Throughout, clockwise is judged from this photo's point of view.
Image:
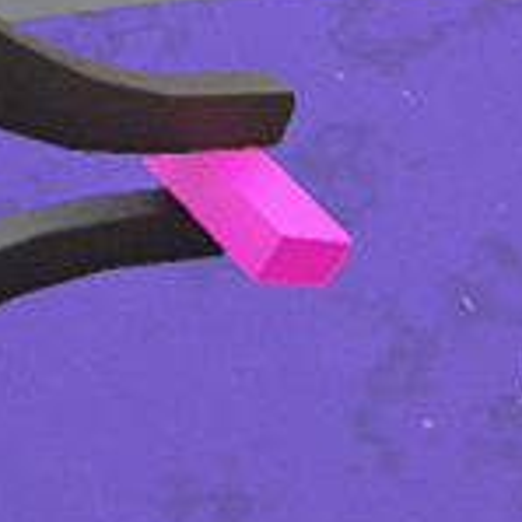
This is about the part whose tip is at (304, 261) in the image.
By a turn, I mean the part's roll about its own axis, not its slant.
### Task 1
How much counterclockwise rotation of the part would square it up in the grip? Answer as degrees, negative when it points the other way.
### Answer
11
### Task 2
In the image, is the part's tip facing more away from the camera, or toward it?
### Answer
Toward
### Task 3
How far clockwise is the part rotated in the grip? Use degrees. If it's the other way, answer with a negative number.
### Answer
11
